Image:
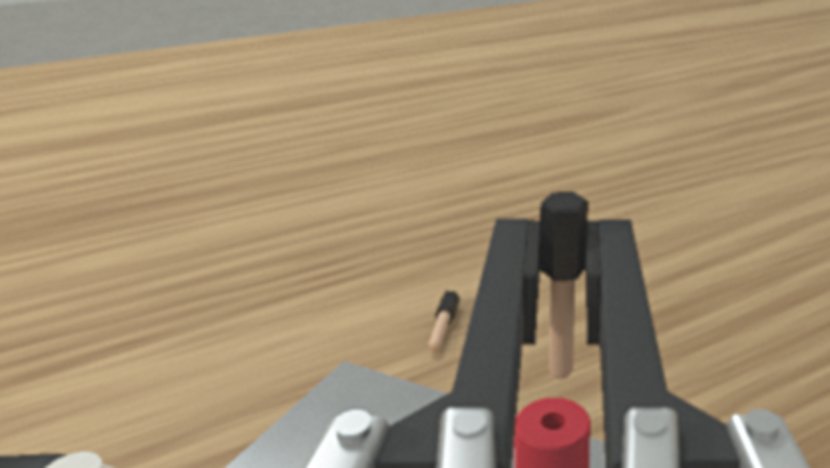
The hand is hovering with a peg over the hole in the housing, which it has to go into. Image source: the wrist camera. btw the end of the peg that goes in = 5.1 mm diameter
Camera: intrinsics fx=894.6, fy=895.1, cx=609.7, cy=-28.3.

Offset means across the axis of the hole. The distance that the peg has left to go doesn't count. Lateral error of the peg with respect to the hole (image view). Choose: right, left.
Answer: Right
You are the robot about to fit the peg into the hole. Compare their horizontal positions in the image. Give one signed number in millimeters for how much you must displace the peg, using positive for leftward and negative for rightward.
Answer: +1.5 mm
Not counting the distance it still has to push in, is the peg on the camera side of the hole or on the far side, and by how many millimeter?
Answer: On the camera side, 1.1 mm.
